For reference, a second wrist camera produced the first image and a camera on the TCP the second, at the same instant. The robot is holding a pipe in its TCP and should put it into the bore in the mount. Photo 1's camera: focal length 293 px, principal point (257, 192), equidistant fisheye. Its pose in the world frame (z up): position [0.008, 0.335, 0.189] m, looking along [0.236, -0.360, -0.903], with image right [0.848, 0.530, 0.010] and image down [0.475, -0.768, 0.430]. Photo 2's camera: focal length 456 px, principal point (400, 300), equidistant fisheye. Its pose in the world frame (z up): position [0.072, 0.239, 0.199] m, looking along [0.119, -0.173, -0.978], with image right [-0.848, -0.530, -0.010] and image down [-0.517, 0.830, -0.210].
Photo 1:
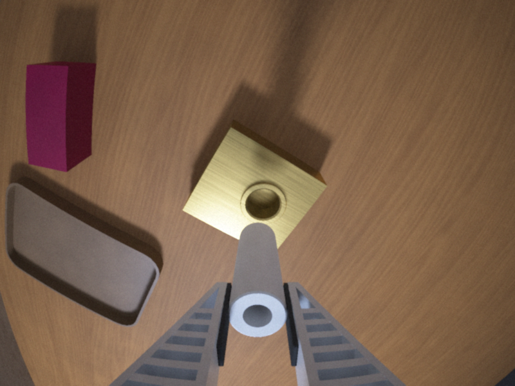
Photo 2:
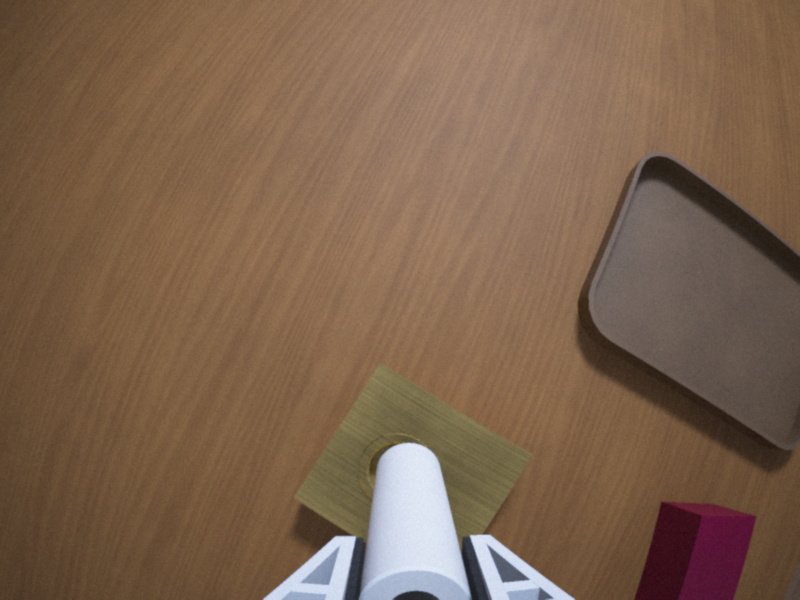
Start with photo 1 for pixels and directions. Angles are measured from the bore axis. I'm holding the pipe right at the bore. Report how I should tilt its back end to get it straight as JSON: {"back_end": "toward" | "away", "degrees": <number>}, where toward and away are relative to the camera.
{"back_end": "away", "degrees": 12}
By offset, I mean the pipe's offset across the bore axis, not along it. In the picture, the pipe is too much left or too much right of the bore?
Too much left
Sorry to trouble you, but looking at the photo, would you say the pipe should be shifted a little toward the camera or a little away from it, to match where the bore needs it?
toward
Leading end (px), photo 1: (257, 239)
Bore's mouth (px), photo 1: (263, 205)
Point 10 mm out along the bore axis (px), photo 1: (263, 212)
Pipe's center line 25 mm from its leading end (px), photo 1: (257, 259)
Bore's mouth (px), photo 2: (396, 471)
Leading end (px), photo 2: (408, 473)
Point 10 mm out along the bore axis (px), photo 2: (396, 475)
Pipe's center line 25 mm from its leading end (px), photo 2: (410, 508)
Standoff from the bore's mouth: 31 mm
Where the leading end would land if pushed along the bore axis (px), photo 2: (407, 459)
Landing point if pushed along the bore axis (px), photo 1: (257, 211)
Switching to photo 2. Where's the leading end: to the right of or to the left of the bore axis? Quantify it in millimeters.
4 mm right
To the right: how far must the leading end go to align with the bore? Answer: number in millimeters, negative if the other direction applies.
-4
